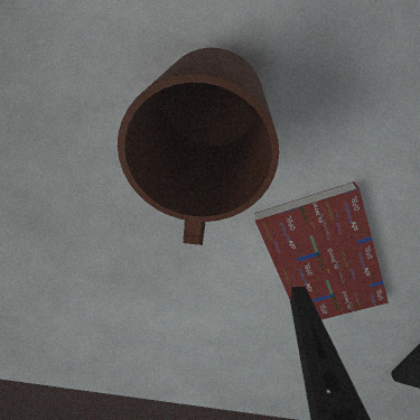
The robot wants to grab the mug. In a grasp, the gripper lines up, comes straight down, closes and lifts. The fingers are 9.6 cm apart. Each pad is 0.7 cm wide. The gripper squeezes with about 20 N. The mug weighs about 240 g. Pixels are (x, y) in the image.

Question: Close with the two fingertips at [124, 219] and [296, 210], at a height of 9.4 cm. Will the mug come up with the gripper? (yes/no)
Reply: no
